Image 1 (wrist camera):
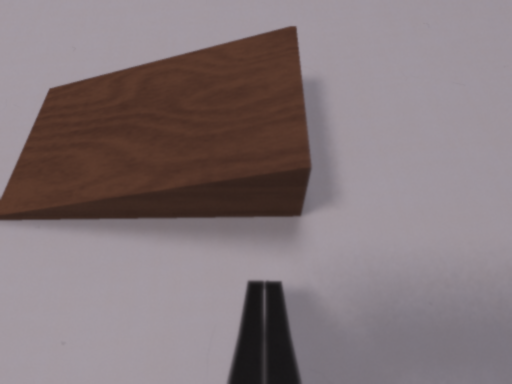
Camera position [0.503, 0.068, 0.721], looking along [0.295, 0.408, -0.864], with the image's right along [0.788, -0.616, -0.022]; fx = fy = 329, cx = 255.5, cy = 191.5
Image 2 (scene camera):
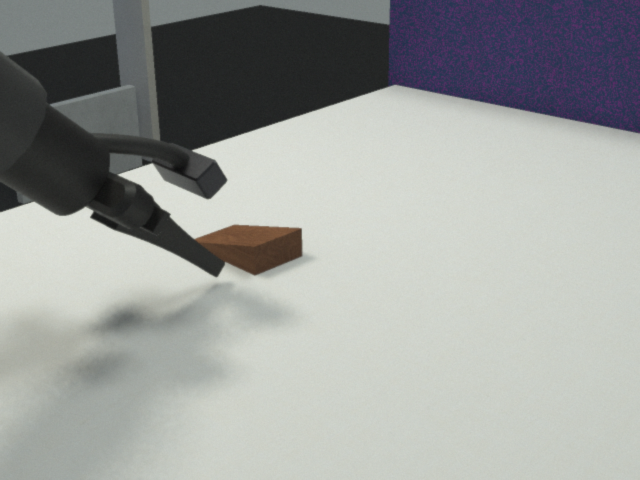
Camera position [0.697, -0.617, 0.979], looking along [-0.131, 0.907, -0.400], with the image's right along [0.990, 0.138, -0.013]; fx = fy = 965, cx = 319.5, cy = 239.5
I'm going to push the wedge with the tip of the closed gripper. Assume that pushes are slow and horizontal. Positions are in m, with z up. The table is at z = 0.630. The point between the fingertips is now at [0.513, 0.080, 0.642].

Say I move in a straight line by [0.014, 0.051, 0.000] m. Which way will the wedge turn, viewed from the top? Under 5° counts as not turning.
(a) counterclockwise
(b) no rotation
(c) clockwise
b
